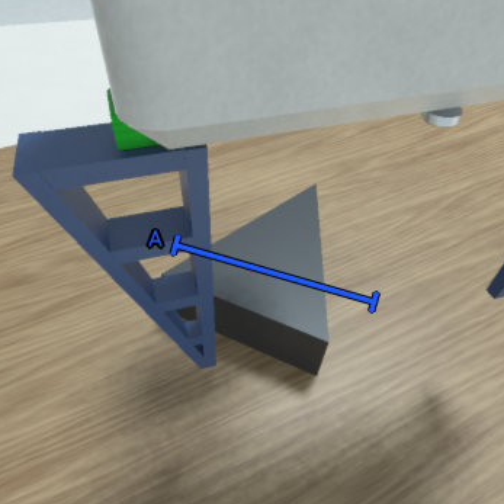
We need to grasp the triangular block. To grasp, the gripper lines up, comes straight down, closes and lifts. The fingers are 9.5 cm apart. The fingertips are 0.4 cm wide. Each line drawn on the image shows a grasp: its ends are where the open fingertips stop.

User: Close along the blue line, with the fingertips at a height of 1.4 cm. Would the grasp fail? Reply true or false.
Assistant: false
